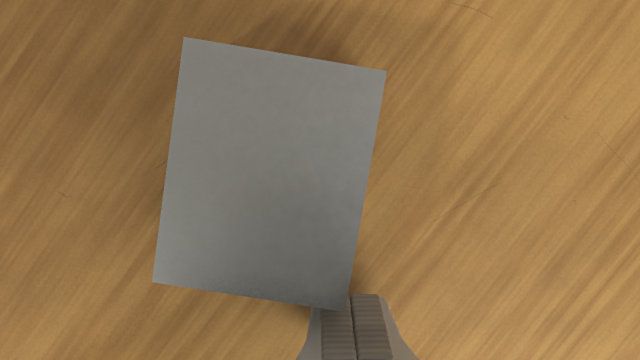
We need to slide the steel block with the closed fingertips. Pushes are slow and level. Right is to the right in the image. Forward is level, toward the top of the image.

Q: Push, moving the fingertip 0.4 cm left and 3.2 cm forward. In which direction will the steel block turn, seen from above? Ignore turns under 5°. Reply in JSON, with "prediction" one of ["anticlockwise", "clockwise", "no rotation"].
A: {"prediction": "anticlockwise"}

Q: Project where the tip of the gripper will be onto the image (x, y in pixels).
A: [337, 226]

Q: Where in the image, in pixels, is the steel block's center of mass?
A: [272, 173]
